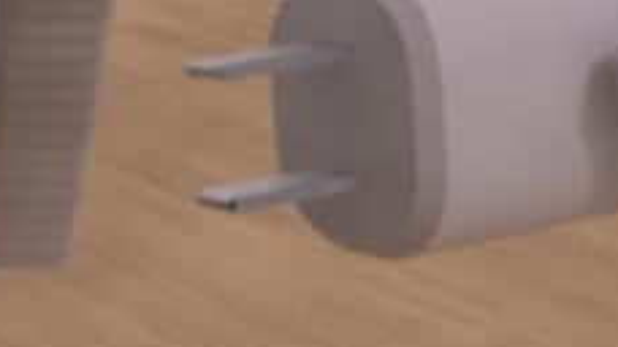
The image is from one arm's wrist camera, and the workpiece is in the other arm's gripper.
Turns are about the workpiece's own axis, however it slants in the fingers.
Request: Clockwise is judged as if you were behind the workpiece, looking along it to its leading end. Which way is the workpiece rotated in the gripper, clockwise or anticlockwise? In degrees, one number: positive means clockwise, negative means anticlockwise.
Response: +13
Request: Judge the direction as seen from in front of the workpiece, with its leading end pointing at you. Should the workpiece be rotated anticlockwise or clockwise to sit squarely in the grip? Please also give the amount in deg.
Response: 13° clockwise
